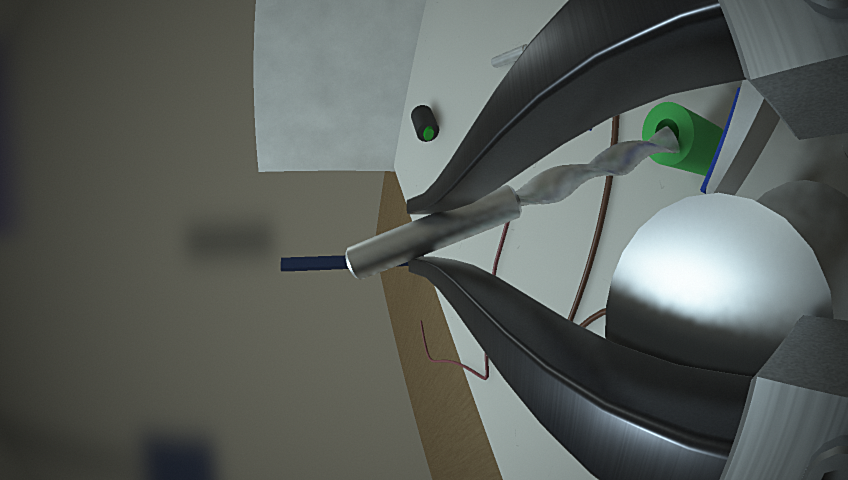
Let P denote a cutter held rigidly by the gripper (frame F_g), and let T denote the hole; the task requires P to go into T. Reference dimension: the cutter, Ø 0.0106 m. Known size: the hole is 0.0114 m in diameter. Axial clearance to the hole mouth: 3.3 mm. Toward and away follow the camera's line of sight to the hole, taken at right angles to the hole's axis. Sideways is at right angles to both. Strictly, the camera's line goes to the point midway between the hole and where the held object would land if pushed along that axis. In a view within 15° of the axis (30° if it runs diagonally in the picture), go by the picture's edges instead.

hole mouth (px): [666, 133]
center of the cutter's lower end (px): [672, 139]
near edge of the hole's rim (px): [678, 137]
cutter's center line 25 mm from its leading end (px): [622, 158]
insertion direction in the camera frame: [0.94, -0.03, 0.33]
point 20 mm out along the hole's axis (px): [637, 122]
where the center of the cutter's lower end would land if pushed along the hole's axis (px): [676, 141]

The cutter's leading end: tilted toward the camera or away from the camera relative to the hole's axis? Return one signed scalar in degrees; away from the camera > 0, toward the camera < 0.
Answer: -10

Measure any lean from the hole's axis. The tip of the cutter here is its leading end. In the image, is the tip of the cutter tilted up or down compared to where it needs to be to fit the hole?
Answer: up

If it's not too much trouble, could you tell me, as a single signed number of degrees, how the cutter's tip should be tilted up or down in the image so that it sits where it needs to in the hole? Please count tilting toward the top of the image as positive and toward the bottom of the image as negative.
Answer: -28°

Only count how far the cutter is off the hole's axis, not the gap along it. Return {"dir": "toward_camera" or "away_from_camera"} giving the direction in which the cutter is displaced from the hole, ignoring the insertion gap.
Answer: {"dir": "toward_camera"}
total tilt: 29 degrees
